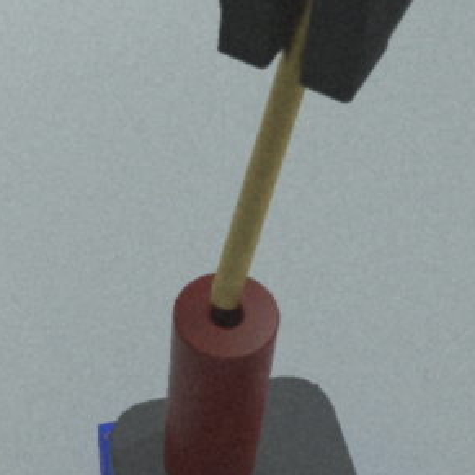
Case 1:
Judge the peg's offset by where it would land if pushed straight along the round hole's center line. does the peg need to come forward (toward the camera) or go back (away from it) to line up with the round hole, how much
forward, 1 mm
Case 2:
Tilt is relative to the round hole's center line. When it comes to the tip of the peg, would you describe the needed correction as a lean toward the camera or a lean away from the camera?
Away
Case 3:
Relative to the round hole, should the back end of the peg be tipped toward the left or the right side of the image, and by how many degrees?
Toward the left side, 9 degrees
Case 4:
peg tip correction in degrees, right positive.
9
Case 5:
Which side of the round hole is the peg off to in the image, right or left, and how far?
Left, 1 mm
